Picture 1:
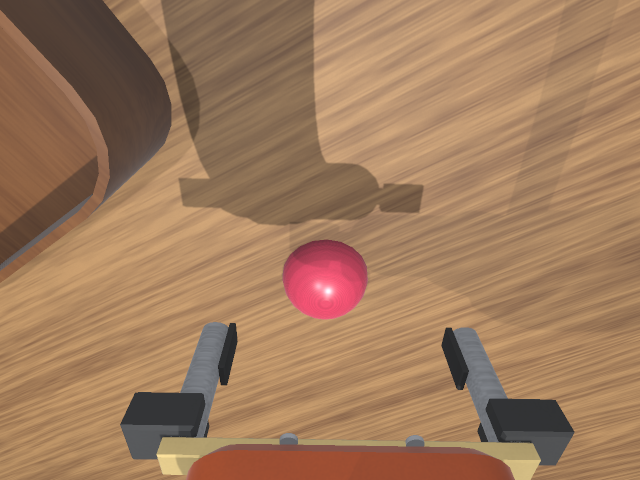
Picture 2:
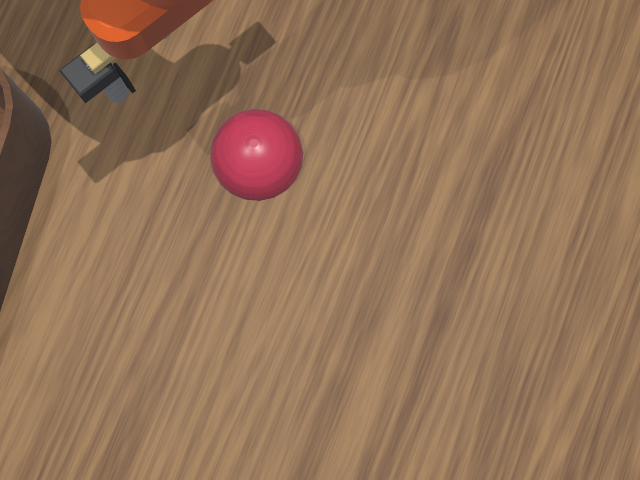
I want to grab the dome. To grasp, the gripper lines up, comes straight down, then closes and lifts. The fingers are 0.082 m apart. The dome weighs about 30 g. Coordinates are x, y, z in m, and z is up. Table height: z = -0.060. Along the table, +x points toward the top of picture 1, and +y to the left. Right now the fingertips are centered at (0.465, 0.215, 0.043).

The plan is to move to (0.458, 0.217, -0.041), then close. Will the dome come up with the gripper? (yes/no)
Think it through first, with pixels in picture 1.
Open fingertips: (260, 237) and (399, 241)
Their height above the table: 0.019 m
Way in: clear.
Between the pads: nothing. They close 0.013 m to the side of it.
Answer: no
